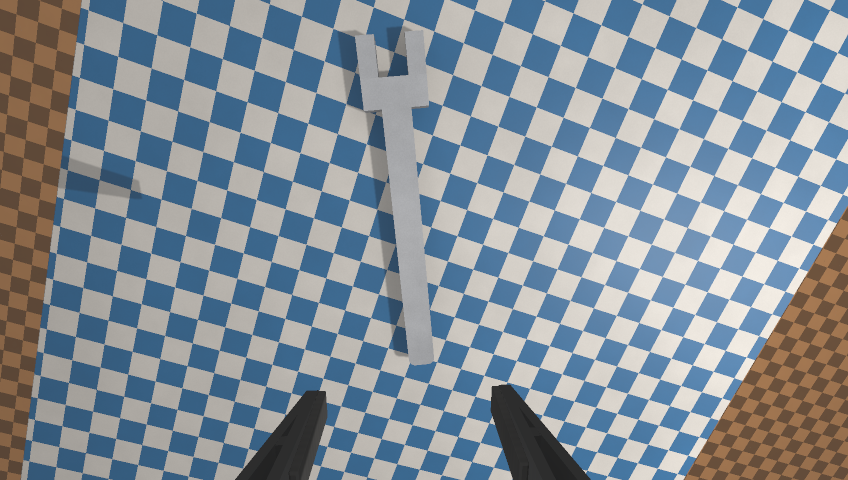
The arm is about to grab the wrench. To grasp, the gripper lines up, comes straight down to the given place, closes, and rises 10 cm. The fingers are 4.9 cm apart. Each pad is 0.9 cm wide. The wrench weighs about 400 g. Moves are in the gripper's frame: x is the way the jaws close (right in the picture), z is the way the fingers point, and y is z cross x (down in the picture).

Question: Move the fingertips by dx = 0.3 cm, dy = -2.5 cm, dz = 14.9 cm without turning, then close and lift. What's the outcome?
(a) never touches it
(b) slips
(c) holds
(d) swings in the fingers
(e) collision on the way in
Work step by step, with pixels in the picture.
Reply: Open fingertips: (376, 224) and (448, 223)
Their height above the table: 0.6 cm
Way in: clear.
The fingers overlap it by 0.4 cm from their tips.
Width at the pads: 1.9 cm
Once gripped, the pads press on it about 5° from head-on.
Weight: about 400 g
Center of mass: (405, 200), 1.6 cm horizontally from the middle of where it's gripped
The pads can hold that.
Answer: c

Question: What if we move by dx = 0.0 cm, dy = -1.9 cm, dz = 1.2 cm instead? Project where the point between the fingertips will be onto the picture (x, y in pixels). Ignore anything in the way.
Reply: (408, 325)

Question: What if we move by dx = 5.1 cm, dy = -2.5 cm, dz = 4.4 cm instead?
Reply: (533, 270)
